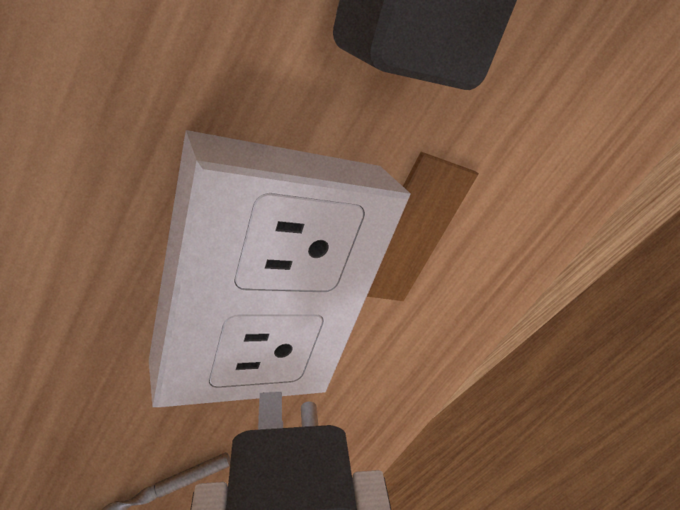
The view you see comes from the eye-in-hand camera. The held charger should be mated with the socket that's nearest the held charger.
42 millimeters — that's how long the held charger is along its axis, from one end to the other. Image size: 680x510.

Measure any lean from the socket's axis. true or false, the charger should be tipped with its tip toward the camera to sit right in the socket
true
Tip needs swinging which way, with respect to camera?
Toward the camera.
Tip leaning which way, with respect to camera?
Away from the camera.
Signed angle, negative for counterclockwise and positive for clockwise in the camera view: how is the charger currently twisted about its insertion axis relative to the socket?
-16°
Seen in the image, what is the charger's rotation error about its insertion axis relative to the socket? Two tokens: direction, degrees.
anticlockwise 16
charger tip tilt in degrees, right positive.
15
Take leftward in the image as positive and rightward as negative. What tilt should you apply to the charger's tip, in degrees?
15°
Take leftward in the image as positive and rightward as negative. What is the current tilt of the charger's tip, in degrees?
-15°
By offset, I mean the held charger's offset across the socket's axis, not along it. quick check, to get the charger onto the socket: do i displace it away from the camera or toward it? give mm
toward the camera, 0.9 mm
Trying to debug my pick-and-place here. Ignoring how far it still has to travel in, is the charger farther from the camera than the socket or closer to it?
Farther
